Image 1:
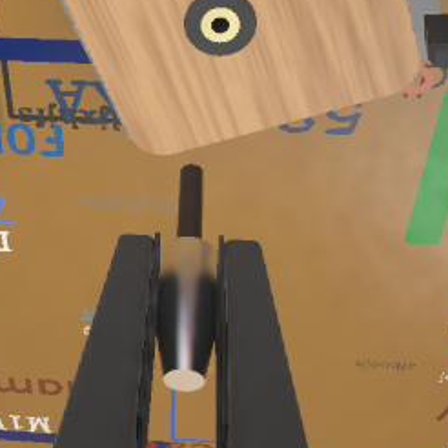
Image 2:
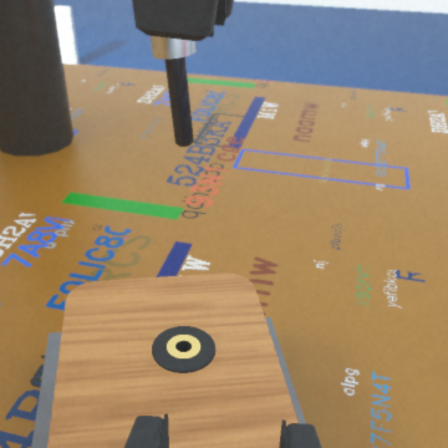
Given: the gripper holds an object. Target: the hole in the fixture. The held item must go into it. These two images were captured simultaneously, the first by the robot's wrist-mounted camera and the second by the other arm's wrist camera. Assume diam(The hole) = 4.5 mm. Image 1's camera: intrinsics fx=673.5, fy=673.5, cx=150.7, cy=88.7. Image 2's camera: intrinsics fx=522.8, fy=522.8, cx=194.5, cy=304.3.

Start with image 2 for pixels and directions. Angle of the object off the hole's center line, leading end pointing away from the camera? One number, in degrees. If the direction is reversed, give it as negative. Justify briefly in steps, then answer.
If it were straight, the object would be seen about 67° from end-on
It's seen about 69° from end-on
Its back end leans 69 - 67 = 2° away from the camera, so its leading end points toward the camera
Final answer: -2
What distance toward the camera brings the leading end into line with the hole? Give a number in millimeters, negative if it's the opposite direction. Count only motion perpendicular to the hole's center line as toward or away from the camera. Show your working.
Image 2: leading end at (184, 144), hole at (183, 346)
Image 1: leading end at (191, 170), hole at (220, 25)
Let g be the gap along the axis, d the offset away from image 2's camera, and s the offset to the right in image 2
s ≈ 0.9 mm
In image 2 it looks 42.9 mm out along the axis: 0.71 g + 0.7 d = 42.9
In image 1 it looks -5.8 mm across the axis (right is positive): -0.98 d - 0.2 s = -5.8
Solving: g = 54.8 mm, d = 5.7 mm
Final answer: 5.7
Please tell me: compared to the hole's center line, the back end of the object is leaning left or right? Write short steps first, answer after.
Leading end at (184, 144)
10 mm back along its center line: (179, 96)
If it were straight, that would be at (184, 96)
The difference has a component of 5.1 px left
At about 4.98 px/mm, that's 5.1 / 4.98 = 1.0 mm
Its back end leans asin(1.0 / 10) = 6° that way, so its leading end points right
Final answer: left
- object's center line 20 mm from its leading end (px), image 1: (188, 265)
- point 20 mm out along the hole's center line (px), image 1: (221, 66)
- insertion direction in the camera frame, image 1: [0.07, -0.53, 0.85]
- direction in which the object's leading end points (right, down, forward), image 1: [0.07, -0.62, 0.78]
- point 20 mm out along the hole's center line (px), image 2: (182, 288)
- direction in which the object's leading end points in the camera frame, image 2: [0.10, 0.78, 0.62]
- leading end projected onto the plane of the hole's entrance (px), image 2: (186, 331)
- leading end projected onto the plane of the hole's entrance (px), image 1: (196, 27)
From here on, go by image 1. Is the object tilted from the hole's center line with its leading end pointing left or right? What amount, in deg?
right, 1 degree
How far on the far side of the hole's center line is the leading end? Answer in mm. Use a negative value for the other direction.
0.5
